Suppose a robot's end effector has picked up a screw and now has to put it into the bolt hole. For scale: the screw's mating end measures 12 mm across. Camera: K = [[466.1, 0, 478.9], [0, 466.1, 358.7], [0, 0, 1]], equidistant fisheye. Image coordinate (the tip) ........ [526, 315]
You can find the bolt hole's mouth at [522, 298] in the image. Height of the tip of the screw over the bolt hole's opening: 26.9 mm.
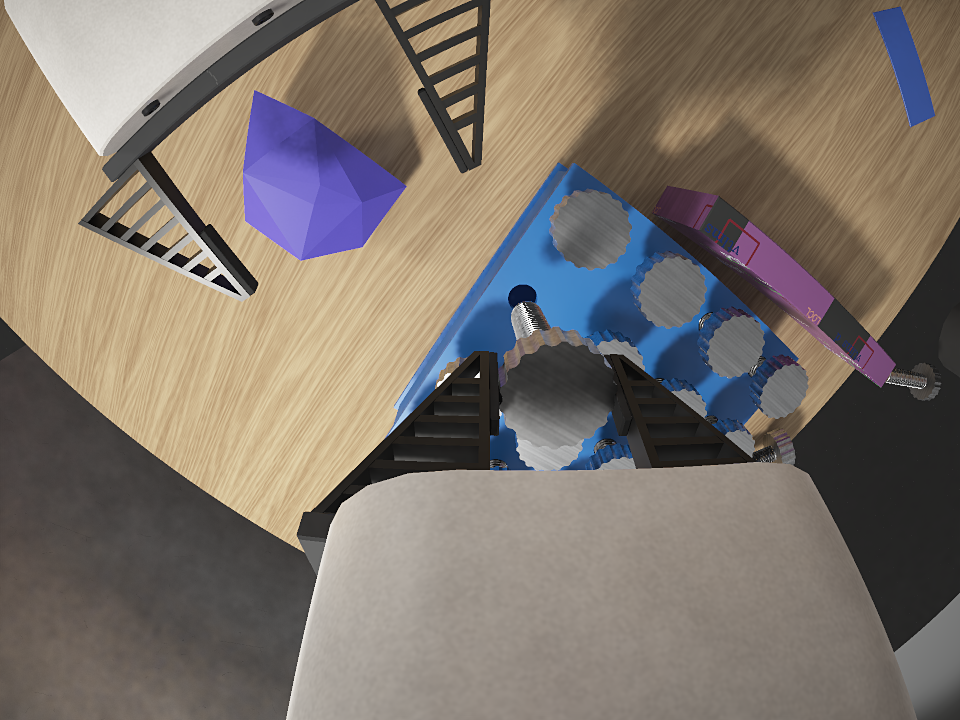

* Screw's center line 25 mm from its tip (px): [536, 339]
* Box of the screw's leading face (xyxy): [511, 300, 542, 330]
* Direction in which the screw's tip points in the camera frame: [-0.03, -0.38, 0.92]
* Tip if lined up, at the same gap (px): [528, 319]
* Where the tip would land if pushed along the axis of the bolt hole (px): [521, 295]
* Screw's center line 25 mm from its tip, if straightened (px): [533, 341]
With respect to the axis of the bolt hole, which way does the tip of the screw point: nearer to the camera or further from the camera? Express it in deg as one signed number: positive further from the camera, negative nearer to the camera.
1
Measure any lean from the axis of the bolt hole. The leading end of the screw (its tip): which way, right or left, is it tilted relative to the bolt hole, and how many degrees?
Left, 2°
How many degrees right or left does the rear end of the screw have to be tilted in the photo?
2° left.
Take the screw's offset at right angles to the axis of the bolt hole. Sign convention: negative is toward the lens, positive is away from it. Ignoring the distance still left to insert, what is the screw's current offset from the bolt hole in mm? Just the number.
-1.5
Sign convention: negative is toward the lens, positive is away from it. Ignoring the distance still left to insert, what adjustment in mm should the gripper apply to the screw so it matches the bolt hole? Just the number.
1.5
